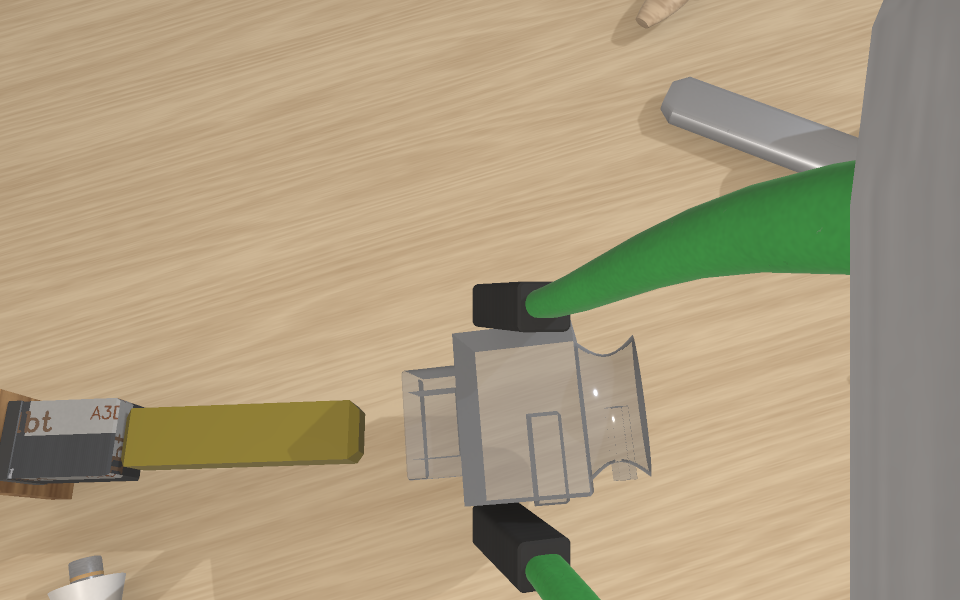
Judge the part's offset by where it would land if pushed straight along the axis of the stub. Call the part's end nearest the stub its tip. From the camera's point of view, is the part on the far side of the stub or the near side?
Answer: The near side
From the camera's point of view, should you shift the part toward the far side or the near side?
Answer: The far side
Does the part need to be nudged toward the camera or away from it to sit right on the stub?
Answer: Away from it
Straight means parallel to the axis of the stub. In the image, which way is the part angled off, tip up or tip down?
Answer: Tip down
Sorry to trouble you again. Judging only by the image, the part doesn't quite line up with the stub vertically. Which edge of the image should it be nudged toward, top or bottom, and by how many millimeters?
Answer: Bottom, 1 mm
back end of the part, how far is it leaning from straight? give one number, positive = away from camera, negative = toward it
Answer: -5°
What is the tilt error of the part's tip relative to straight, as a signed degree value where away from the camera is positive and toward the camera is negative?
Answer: +5°
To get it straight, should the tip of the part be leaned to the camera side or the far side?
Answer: Lean it 5° to the camera side.
